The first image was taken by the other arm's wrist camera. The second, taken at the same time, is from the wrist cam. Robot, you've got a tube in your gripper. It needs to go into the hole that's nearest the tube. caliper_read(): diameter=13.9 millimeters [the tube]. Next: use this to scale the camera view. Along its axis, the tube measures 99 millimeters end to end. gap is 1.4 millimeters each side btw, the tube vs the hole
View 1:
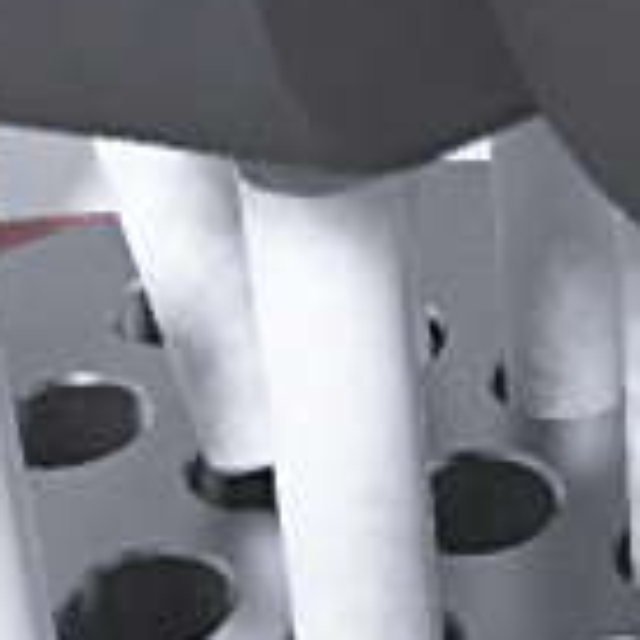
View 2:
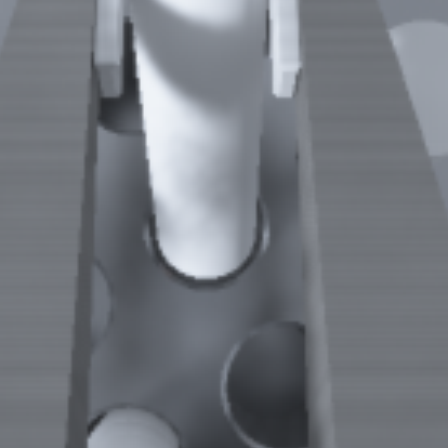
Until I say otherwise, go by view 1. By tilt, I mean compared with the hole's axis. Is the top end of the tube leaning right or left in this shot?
Left.

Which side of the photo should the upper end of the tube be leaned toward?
The right.

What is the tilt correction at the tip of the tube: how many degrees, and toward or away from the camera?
18° away from the camera

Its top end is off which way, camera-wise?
Away from the camera.

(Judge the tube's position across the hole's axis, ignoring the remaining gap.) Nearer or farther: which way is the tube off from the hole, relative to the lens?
Nearer
